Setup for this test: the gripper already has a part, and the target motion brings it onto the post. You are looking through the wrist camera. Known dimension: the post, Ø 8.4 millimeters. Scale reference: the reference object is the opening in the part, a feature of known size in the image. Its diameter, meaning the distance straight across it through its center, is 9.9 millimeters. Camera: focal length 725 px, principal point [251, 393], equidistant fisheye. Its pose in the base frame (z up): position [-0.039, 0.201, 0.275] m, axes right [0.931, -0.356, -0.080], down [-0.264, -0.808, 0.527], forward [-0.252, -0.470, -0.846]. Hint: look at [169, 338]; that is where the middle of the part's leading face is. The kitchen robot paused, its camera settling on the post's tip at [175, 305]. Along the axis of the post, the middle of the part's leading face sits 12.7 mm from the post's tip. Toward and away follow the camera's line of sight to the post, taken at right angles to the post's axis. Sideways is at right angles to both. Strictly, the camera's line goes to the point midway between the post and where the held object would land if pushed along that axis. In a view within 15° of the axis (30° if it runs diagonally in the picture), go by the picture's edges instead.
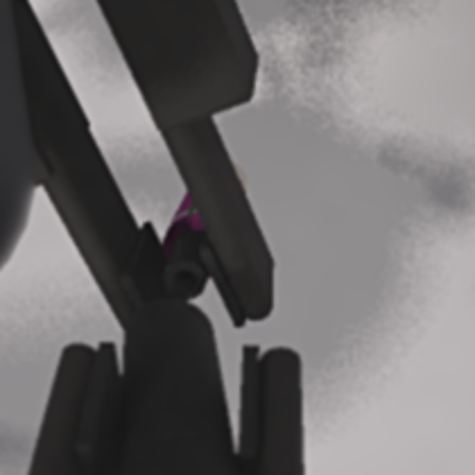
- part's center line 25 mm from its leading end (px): [176, 442]
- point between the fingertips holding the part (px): [183, 404]
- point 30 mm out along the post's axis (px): [138, 410]
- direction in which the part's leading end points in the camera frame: [-0.13, -0.55, 0.82]
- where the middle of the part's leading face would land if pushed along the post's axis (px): [182, 300]
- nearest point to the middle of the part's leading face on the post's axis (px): [161, 344]
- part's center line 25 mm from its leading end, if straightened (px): [133, 441]
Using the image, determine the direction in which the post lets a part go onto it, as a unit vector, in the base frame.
[0.00, 0.02, -1.00]
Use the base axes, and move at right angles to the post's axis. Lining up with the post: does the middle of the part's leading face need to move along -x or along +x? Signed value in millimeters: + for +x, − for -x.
-1
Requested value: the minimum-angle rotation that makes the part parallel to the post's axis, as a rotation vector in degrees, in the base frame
[-5, -11, 0]
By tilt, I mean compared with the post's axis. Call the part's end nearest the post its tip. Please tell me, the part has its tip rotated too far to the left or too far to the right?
Too far to the left.
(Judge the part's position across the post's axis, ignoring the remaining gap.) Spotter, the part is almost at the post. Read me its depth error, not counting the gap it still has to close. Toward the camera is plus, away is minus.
+1 mm
